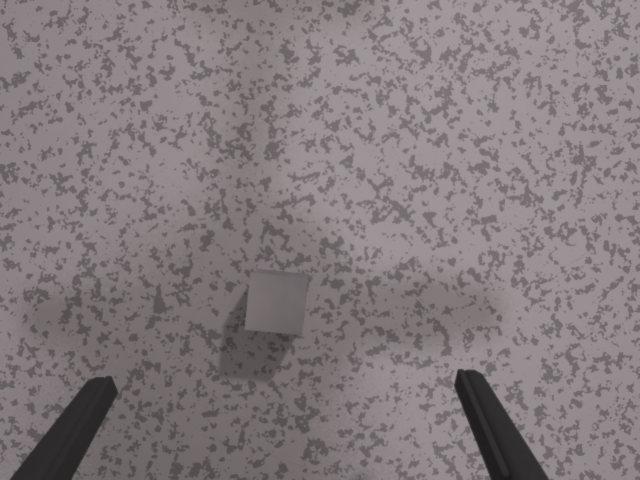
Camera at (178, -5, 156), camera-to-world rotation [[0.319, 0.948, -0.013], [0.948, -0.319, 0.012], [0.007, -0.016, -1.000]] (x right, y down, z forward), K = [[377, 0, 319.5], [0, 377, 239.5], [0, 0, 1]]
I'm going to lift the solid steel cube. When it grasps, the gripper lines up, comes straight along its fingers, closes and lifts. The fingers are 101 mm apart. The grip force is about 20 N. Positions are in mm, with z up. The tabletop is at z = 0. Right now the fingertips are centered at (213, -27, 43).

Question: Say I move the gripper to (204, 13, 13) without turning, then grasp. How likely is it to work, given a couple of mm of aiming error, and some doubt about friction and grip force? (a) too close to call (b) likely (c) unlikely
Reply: a

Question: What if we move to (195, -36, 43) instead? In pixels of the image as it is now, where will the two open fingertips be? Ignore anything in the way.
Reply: (65, 335) and (404, 329)

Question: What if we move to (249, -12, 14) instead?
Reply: (224, 433) and (493, 427)

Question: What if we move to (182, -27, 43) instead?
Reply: (83, 284) and (421, 278)
